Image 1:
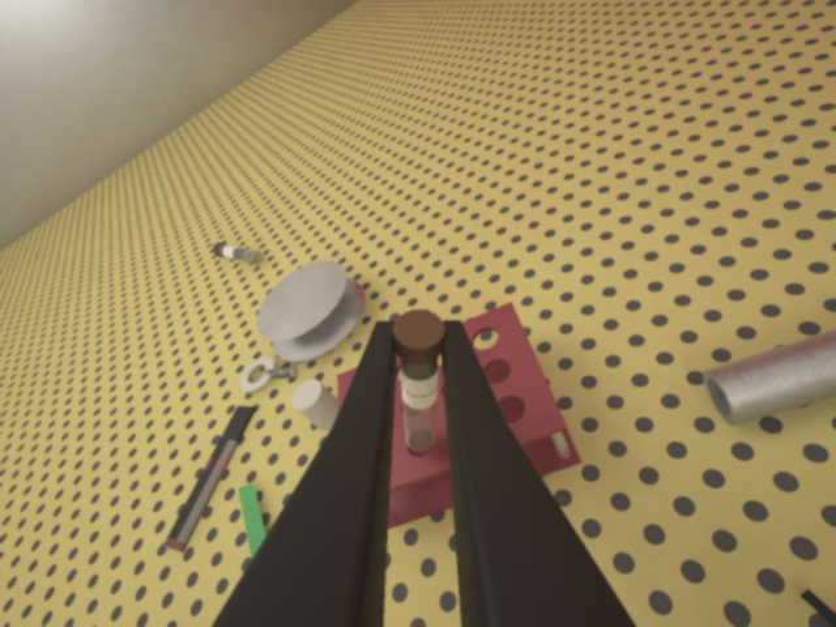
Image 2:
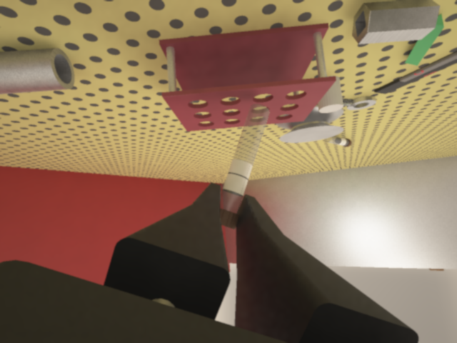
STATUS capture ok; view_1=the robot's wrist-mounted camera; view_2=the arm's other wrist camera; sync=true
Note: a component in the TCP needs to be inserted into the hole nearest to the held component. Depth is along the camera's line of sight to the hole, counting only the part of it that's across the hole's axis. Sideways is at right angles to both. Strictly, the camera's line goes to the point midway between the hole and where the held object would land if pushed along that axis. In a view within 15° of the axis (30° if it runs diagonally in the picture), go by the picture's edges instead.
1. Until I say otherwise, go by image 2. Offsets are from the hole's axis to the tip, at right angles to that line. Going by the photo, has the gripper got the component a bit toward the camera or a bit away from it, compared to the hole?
A bit toward the camera, 3.6 mm.

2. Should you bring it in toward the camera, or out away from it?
Out away from it

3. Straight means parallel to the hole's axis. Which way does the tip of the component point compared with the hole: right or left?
Right

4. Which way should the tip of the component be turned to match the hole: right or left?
Left

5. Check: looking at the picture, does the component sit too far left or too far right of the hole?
Too far left

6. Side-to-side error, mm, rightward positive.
-2.3 mm

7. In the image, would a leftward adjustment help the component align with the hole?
No

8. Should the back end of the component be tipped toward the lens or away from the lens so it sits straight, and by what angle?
Away from the lens, 9°

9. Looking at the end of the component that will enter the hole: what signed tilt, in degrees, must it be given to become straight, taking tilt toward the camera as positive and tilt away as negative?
9°

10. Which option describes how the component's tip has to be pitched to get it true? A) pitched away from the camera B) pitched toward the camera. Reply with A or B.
B
